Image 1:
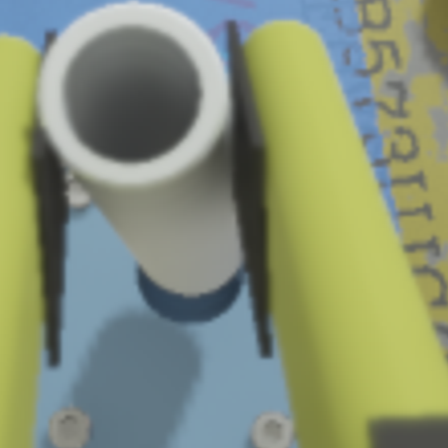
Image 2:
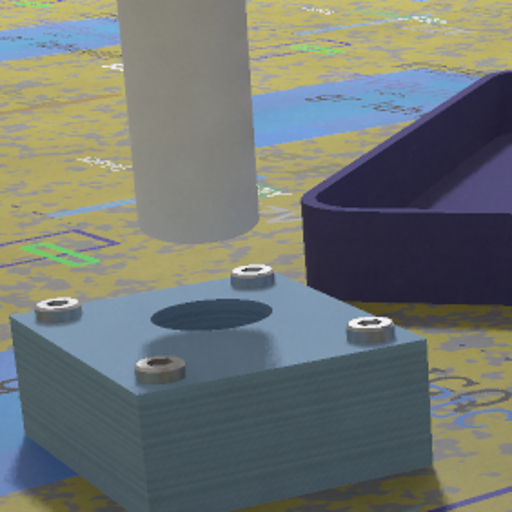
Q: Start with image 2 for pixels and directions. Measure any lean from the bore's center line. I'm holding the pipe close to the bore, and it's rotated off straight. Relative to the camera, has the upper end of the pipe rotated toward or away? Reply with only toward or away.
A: toward
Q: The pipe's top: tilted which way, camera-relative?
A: Toward the camera.
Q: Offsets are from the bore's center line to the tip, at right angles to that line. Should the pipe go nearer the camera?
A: Yes
